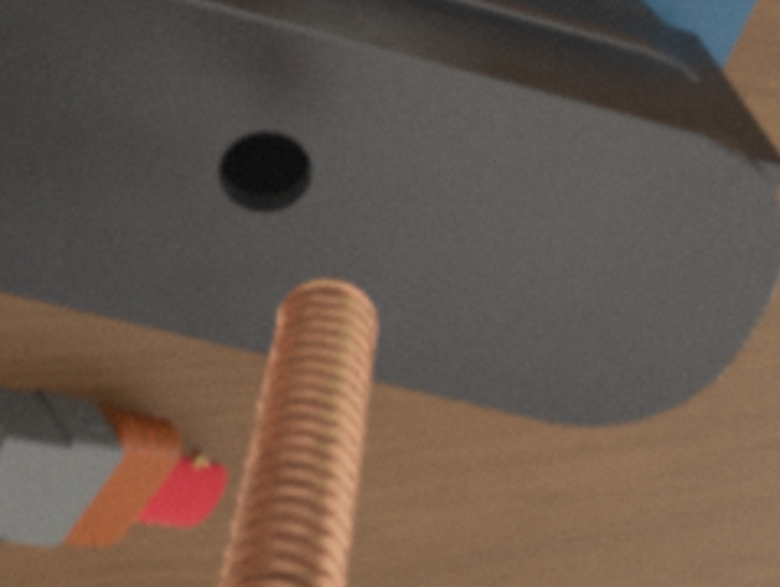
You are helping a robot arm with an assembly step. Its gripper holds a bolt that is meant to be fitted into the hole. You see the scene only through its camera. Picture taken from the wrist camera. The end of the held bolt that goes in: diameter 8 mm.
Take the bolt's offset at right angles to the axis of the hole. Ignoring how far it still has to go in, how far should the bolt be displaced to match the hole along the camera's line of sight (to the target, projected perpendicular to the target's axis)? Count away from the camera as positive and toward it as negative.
-1 mm
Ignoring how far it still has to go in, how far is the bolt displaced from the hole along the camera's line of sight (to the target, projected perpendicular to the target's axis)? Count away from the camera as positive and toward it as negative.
+1 mm
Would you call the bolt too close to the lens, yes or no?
No
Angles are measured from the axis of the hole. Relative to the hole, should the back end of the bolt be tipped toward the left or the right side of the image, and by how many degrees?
Toward the right side, 10 degrees
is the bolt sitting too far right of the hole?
yes
